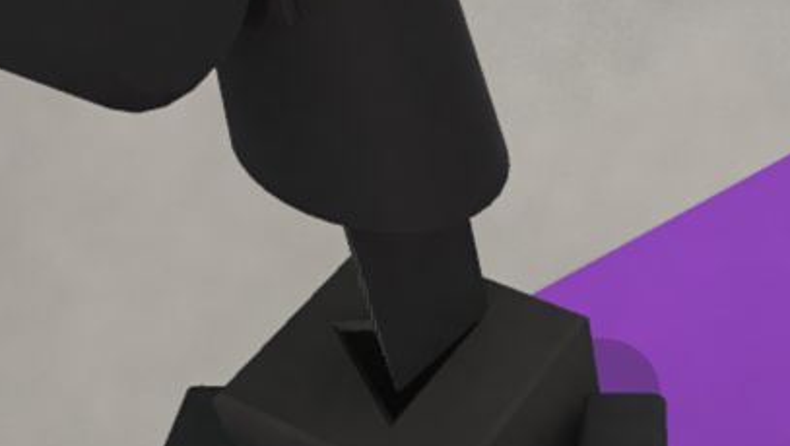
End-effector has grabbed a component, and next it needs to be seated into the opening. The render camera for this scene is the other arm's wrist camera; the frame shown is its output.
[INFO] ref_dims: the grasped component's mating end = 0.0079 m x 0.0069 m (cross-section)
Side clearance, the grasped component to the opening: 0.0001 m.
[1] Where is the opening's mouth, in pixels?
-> (402, 353)
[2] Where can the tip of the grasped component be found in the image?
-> (417, 335)
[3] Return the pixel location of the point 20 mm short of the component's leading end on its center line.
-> (350, 81)
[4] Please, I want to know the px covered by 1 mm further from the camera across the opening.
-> 12.3
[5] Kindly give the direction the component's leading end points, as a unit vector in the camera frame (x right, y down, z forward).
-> [0.05, 0.75, 0.66]
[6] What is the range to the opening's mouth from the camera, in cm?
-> 9.4 cm
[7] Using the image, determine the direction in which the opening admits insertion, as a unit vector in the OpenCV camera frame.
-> [0.05, 0.75, 0.66]
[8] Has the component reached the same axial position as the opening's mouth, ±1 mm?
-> Yes
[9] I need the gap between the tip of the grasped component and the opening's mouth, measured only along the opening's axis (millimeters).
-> 0.2 mm
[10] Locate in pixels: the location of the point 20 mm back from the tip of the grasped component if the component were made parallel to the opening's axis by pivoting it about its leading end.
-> (350, 81)
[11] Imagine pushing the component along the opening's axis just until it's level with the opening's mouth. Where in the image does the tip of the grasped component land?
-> (418, 337)
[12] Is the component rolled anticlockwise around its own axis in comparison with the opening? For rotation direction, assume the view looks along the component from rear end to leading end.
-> No
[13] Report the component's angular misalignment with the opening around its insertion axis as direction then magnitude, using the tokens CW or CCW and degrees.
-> CW 8
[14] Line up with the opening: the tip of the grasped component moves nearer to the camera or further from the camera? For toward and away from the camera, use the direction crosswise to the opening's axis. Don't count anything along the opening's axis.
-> Nearer
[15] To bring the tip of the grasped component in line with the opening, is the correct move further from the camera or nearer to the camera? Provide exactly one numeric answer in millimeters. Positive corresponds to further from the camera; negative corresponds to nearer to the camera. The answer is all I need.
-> -0.9
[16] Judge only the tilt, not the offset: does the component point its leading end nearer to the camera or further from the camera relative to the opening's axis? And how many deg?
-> 0 degrees
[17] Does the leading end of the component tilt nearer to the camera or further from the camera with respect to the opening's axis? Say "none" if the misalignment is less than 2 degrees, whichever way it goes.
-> none
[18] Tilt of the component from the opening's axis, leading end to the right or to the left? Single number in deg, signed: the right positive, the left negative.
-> 0
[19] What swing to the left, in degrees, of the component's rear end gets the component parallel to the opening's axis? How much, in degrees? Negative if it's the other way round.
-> 0
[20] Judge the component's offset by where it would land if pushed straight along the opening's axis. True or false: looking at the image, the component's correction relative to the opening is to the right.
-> False
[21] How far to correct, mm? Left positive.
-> 1.1 mm
